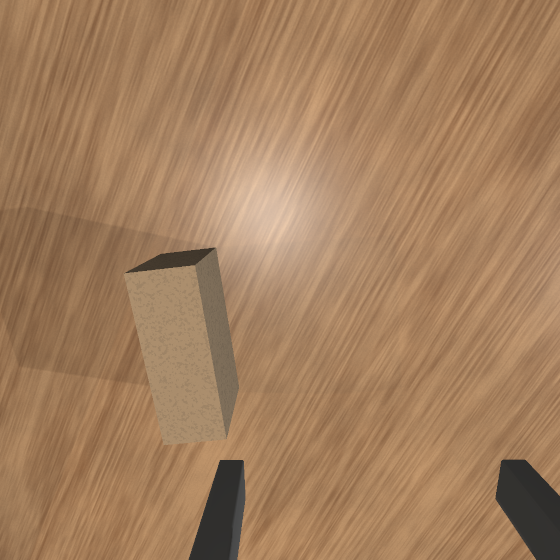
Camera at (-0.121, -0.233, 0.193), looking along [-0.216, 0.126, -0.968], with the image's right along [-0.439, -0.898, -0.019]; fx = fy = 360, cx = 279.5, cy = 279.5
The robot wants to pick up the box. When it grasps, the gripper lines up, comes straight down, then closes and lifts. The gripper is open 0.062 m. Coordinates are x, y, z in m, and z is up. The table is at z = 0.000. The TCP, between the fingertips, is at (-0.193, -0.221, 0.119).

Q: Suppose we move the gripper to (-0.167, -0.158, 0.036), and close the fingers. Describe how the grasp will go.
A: It's held firmly, and lifts cleanly.
